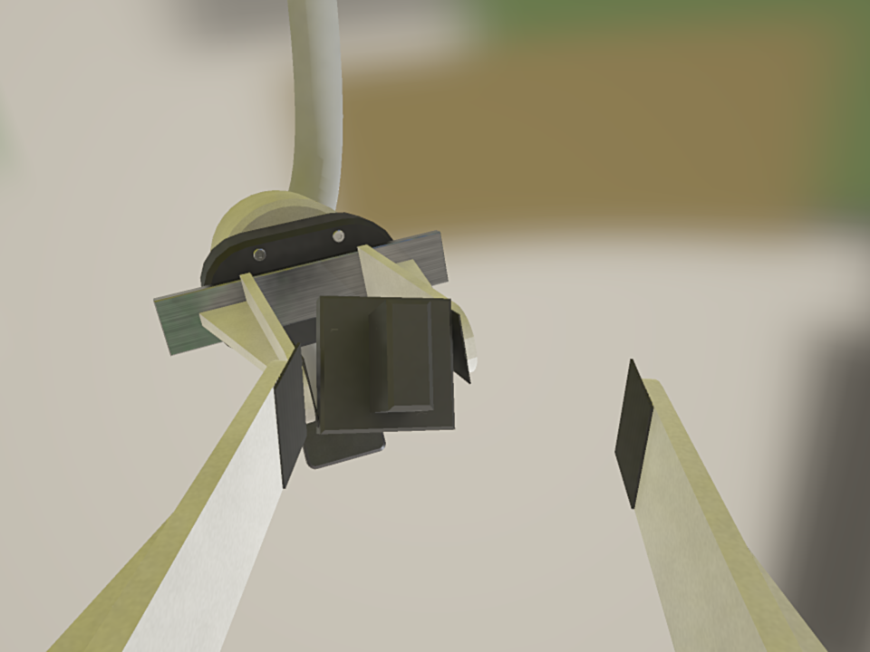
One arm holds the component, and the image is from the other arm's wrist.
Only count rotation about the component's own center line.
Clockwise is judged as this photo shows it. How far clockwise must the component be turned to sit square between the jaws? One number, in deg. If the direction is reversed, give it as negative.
-16.0
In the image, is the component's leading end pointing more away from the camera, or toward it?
toward
